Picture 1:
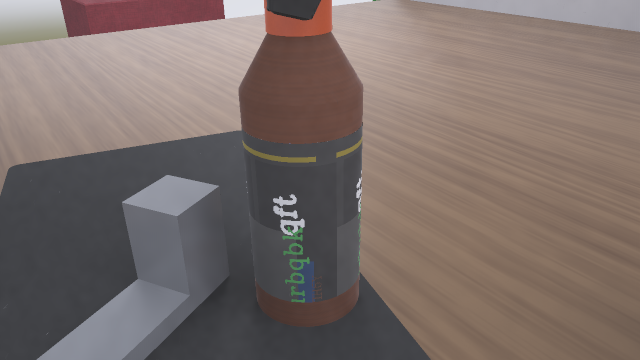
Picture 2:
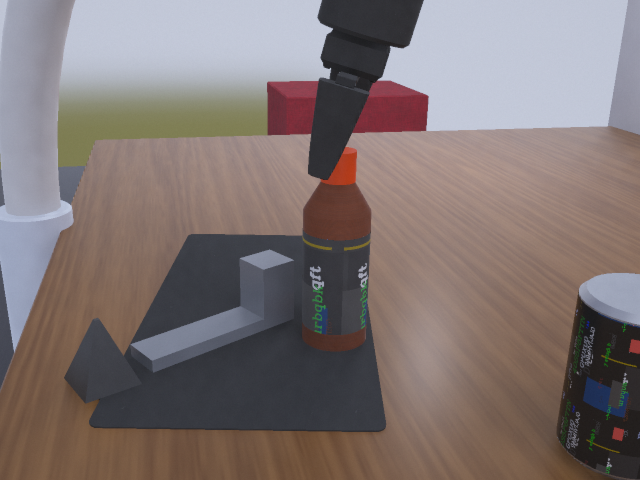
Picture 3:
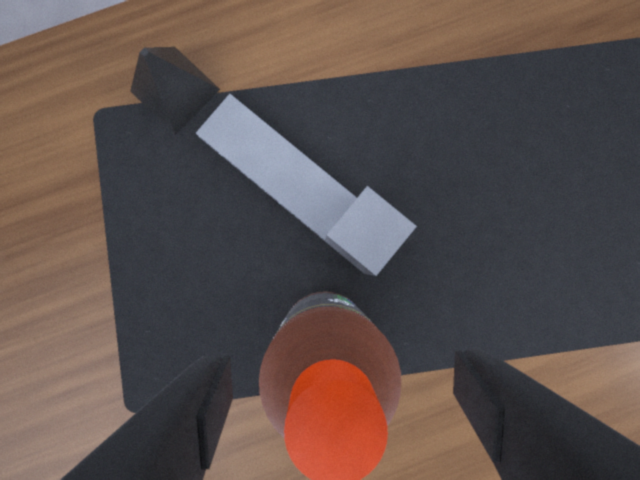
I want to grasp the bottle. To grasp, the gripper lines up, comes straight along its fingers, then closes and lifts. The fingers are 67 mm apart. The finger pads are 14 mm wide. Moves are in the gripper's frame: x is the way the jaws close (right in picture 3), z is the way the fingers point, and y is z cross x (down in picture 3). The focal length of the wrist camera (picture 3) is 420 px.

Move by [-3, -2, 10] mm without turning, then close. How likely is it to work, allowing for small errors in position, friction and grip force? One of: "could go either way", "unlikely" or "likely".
could go either way

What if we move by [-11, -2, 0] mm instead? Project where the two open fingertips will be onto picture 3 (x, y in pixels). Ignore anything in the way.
[194, 371] and [416, 366]
